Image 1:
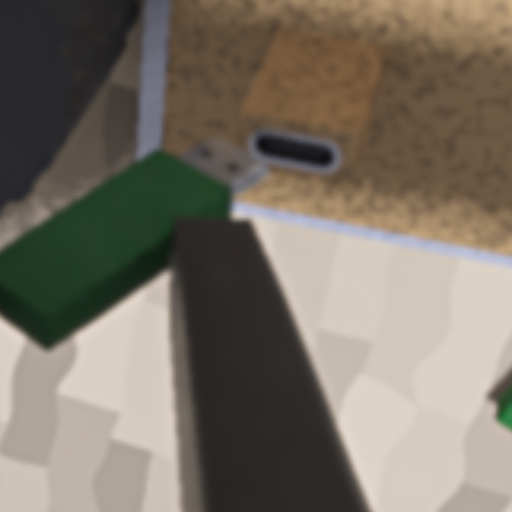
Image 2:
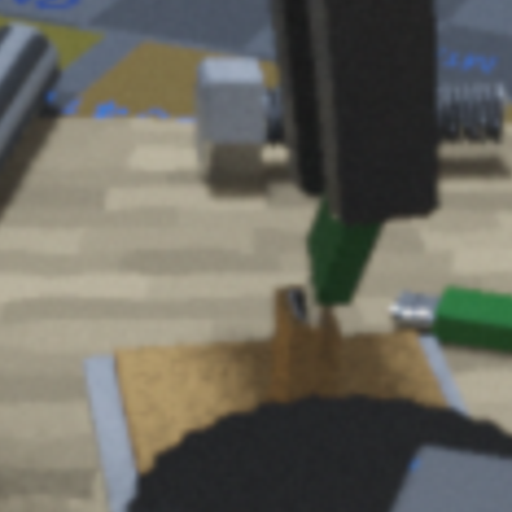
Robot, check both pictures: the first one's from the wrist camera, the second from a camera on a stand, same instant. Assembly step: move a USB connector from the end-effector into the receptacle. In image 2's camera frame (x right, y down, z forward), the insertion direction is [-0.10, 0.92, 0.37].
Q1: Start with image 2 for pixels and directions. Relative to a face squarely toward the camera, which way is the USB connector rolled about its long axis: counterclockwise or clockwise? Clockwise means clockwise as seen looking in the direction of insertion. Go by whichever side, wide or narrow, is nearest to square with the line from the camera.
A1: Counterclockwise
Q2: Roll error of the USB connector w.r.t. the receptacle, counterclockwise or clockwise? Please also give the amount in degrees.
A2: Counterclockwise, 1°
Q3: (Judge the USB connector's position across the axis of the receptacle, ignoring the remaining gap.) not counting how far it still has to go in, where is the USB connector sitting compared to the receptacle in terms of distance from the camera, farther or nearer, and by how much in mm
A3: nearer, 5.2 mm
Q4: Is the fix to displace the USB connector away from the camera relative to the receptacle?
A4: Yes
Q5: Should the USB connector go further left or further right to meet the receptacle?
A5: left
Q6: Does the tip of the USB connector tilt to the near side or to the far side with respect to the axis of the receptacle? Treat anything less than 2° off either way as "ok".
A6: Far side
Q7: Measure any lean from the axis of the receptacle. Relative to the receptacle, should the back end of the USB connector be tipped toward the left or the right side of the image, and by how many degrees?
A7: Toward the left side, 11 degrees
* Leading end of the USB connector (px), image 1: (240, 155)
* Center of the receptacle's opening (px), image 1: (294, 151)
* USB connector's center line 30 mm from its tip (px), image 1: (32, 294)
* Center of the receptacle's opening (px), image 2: (307, 304)
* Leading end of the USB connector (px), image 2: (315, 303)
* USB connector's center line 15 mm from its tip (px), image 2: (342, 237)
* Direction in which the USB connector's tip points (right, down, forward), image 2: [-0.32, 0.64, 0.70]
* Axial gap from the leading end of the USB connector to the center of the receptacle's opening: 2.9 mm
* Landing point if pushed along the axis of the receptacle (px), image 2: (314, 323)
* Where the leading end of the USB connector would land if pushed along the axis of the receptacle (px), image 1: (246, 141)
